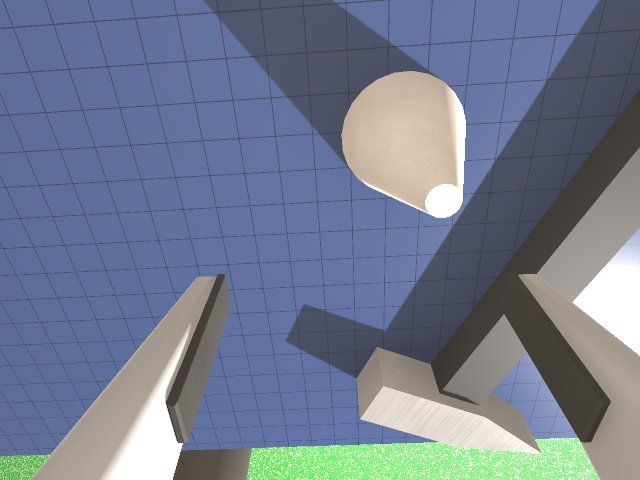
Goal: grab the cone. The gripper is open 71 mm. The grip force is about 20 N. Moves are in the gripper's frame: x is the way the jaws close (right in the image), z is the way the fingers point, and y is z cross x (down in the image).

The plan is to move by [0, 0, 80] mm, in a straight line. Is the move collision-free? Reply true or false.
false

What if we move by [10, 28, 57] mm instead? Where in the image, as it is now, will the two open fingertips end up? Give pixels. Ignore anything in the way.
[287, 263] and [459, 262]

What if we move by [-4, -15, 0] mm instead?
[205, 240] and [500, 237]

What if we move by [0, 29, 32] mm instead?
[256, 302] and [452, 301]

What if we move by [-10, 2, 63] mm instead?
[235, 201] and [414, 199]
